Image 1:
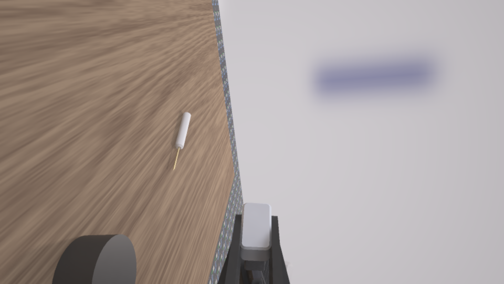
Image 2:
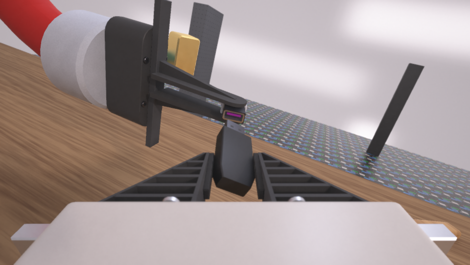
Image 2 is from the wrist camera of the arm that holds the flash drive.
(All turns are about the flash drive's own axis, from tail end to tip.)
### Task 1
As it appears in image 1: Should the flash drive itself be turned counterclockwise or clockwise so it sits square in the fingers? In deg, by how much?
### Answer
clockwise, 28.3 degrees
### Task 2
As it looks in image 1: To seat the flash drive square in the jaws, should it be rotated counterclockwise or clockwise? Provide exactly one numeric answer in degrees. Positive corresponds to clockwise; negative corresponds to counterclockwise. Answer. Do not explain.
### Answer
+28.3
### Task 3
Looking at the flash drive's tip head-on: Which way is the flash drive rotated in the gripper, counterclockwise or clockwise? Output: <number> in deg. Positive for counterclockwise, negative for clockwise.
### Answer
+28.3
